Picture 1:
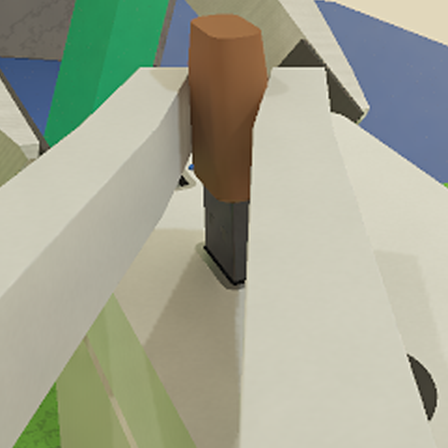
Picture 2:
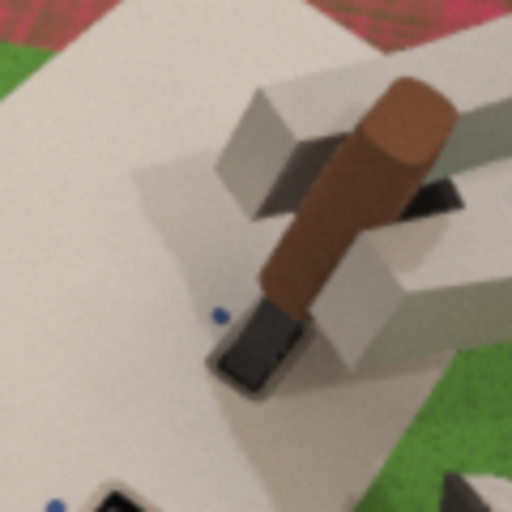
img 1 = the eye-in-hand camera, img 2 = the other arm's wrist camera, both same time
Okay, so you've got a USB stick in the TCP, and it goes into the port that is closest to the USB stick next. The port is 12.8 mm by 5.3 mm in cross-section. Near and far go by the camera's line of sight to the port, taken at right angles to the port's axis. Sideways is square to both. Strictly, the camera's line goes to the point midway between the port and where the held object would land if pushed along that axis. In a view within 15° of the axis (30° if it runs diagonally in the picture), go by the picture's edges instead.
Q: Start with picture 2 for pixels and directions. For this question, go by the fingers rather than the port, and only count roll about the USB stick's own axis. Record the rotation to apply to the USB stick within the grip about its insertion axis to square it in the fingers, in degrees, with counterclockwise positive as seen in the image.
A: -29°

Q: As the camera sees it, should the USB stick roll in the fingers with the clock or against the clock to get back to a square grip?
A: with the clock

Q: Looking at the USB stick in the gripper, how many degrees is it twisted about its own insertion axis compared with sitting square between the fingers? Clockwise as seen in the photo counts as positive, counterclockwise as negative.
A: -29°
